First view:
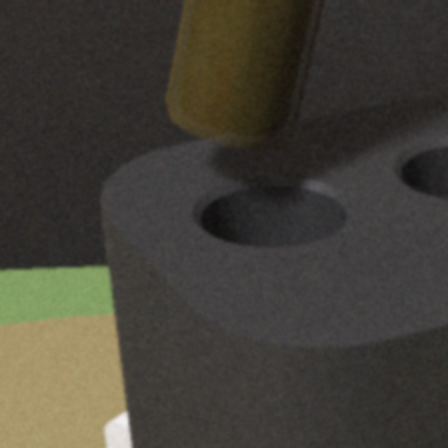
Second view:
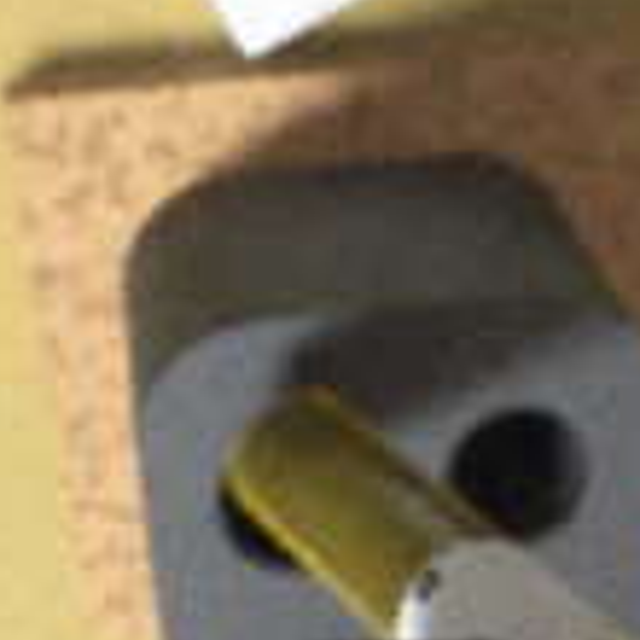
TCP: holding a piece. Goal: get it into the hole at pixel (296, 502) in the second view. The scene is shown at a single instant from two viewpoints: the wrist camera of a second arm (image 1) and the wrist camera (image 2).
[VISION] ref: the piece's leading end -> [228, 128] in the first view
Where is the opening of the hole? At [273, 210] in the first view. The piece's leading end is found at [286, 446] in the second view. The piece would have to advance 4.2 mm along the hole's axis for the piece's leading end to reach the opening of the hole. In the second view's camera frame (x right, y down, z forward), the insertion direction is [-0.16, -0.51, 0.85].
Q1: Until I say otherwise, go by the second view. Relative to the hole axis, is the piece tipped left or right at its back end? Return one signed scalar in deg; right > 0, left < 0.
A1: 17
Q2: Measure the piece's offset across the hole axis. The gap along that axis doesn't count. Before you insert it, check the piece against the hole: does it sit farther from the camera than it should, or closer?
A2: Closer
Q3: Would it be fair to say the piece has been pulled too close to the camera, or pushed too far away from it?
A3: pulled
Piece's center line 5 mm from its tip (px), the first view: [241, 64]
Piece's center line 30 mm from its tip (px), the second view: [473, 616]
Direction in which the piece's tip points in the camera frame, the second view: [-0.44, -0.45, 0.78]
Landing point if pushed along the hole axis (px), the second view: [281, 424]
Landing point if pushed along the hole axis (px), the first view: [232, 179]
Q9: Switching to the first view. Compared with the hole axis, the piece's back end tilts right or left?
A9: Right
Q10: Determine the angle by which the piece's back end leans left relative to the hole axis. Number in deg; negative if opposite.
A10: -16
